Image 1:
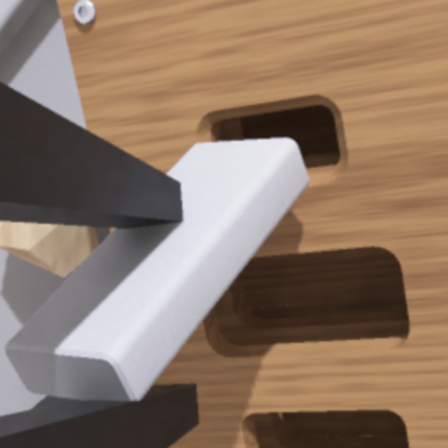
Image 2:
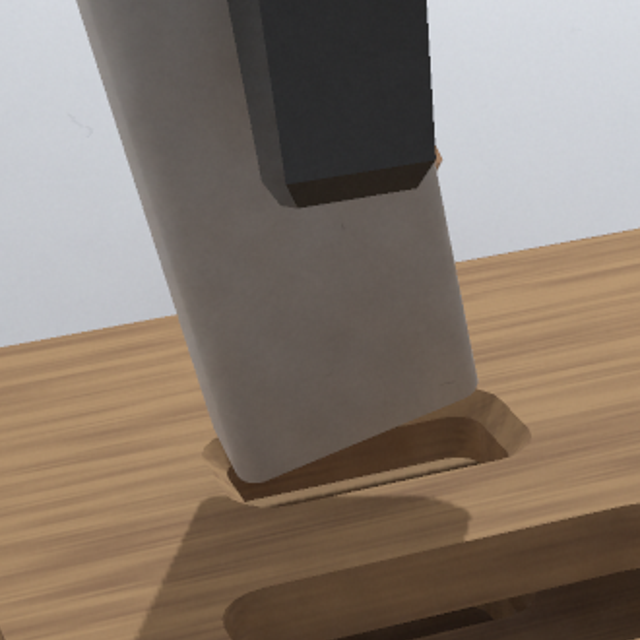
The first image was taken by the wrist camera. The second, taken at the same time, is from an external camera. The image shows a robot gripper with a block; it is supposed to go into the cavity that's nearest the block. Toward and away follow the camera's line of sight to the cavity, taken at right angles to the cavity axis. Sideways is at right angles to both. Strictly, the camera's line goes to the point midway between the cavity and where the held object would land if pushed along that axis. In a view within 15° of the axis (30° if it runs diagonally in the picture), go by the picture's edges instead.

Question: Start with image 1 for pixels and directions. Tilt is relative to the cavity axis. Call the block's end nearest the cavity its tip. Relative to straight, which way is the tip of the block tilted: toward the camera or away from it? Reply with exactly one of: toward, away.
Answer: toward
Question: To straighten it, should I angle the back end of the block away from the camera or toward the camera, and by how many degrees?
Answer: Toward the camera, 20 degrees
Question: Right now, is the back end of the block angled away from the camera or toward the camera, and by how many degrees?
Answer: Away from the camera, 20 degrees
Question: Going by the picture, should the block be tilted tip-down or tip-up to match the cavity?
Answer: tip-down
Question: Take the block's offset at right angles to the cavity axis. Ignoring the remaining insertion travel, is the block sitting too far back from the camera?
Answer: Yes.
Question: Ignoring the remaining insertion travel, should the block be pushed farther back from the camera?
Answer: No.
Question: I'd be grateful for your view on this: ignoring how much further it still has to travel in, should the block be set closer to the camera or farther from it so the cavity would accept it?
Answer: closer
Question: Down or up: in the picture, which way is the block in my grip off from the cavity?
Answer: down
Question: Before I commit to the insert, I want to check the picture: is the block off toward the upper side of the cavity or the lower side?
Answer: It's off toward the lower side in the picture.
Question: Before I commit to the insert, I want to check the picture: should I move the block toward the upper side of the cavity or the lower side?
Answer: Move it toward the upper side in the picture.
